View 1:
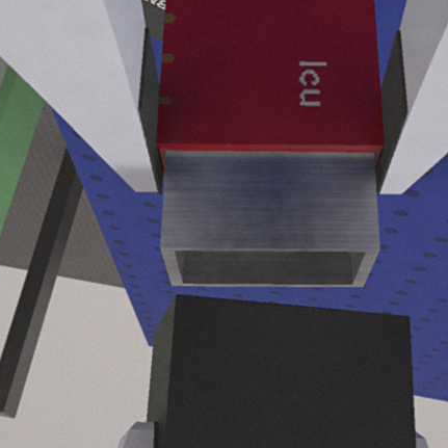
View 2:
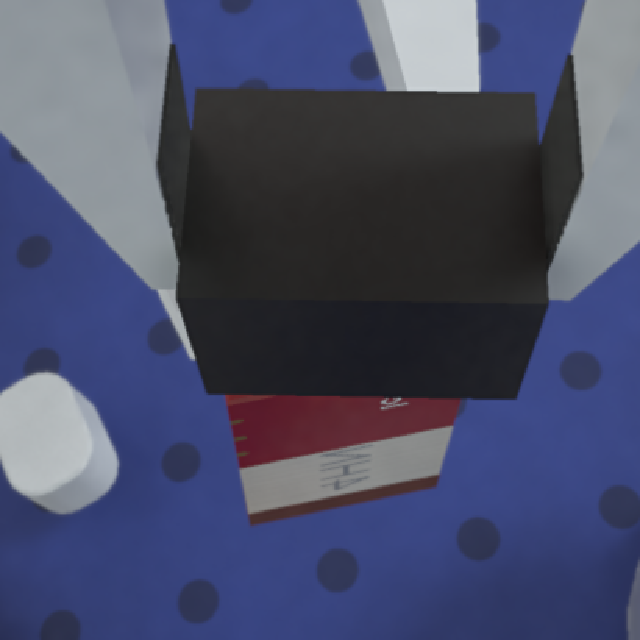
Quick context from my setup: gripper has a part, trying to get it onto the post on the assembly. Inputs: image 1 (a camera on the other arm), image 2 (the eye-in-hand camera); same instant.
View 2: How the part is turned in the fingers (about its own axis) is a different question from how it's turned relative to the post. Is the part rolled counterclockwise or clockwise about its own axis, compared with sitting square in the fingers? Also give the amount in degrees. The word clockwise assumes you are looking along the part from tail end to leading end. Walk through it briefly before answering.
Across its leading end, its midline runs from [214, 299] to [511, 304]
Square in the fingers, that would run from [214, 299] to [511, 304]
So it's rolled about 0°
Answer: 0°

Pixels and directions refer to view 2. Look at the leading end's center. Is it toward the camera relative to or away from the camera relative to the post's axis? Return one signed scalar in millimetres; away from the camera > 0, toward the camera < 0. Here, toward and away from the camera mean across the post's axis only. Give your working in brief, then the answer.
View 2: leading end at [362, 302], post at [335, 257]
View 1: leading end at [275, 322], post at [268, 268]
Let g be the gap along the axis, d the offset away from view 2's camera, and s the offset to the right in view 2
s ≈ 4.1 mm
In view 2 it looks -6.1 mm out along the axis: 0.43 g + 0.9 d - 0.02 s = -6.1
In view 1 it looks 9.8 mm out along the axis: 0.96 g - 0.28 d + 0.08 s = 9.8
Solving: g = 6.9 mm, d = -10.0 mm
Answer: -10.0

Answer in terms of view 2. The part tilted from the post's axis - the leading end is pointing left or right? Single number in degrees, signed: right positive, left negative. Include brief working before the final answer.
Leading end at [362, 302]
30 mm back along its center line: [363, 201]
If it were straight, that would be at [370, 199]
The difference has a component of 6.5 px left
At about 8.47 px/mm, that's 6.5 / 8.47 = 0.8 mm
Its tail end leans asin(0.8 / 30) = 2° that way, so its leading end points right
Answer: 2

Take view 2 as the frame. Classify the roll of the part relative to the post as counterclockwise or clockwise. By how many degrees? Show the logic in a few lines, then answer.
Across its leading end, its midline runs from [214, 299] to [511, 304]
Matched to the post, that would run from [215, 331] to [505, 273]
So it's rolled about 13° clockwise
Answer: Clockwise, 13°

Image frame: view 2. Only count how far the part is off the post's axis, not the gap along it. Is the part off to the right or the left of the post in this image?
The right

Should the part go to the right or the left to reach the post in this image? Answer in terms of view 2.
The left

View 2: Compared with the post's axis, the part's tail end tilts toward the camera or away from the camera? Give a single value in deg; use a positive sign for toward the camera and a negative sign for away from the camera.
0

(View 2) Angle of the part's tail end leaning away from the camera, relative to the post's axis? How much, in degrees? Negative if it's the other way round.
0
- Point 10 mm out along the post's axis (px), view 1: [268, 325]
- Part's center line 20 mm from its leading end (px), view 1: [272, 437]
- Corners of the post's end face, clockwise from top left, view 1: [160, 247], [380, 249], [363, 287], [171, 285]
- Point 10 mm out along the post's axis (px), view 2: [336, 226]
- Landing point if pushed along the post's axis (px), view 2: [361, 321]
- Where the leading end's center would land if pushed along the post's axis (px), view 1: [275, 285]

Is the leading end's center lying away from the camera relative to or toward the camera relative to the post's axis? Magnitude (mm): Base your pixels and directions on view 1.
Away, 10.8 mm

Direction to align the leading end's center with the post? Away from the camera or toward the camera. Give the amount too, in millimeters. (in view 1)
Toward, 10.8 mm
